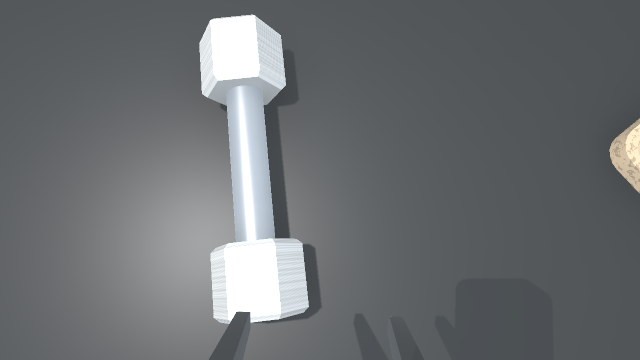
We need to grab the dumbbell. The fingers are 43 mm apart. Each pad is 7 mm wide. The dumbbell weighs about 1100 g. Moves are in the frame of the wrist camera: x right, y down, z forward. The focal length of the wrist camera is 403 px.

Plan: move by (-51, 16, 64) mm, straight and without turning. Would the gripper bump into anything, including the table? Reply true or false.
false

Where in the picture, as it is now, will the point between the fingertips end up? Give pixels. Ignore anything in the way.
(211, 306)

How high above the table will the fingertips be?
77 mm

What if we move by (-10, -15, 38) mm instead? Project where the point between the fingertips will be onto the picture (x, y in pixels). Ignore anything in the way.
(294, 250)

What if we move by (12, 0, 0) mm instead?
(358, 321)

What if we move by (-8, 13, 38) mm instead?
(300, 321)

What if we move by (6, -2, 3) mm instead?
(338, 312)

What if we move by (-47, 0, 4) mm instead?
(172, 316)

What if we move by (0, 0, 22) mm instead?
(319, 300)

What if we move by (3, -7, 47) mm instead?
(327, 266)
